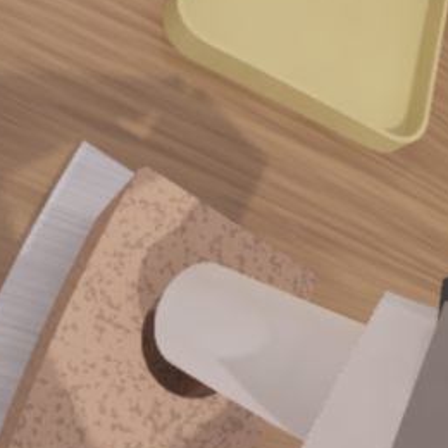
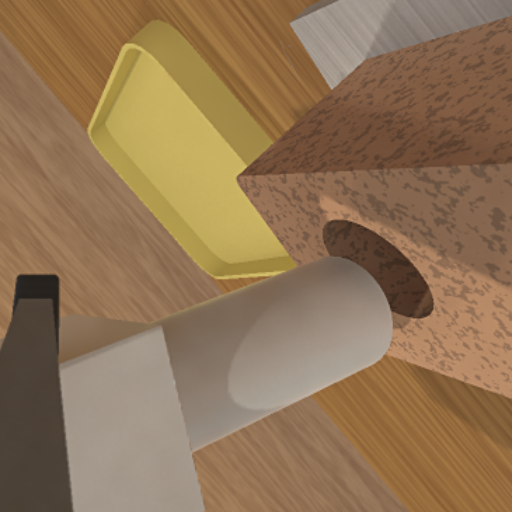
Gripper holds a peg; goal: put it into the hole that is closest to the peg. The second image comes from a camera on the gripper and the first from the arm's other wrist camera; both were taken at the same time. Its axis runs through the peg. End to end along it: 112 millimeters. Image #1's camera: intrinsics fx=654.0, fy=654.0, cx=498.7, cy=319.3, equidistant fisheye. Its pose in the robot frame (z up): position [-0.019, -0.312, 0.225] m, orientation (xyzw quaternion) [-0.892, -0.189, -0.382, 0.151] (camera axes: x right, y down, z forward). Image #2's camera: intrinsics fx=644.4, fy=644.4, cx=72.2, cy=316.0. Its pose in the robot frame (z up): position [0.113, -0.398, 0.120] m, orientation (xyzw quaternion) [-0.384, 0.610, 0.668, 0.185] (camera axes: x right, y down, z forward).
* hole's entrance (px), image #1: [193, 342]
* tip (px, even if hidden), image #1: [194, 313]
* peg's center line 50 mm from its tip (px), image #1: [335, 383]
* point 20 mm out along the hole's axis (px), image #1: [222, 334]
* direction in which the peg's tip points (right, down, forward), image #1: [-0.87, -0.31, 0.39]
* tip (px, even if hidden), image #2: [346, 310]
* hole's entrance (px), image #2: [374, 269]
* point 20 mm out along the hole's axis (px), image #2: [312, 327]
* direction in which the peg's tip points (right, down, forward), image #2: [0.87, -0.31, 0.39]
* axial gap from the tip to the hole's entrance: 9.2 mm
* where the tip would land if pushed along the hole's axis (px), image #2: [374, 284]
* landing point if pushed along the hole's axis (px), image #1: [182, 318]

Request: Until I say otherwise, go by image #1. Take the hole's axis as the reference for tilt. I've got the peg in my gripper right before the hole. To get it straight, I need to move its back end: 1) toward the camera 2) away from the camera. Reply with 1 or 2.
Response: 1

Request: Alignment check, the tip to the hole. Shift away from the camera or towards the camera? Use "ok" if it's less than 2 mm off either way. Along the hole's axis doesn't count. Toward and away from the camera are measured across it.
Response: ok

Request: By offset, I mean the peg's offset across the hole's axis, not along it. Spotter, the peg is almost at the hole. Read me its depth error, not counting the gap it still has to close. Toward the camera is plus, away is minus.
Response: +1.1 mm
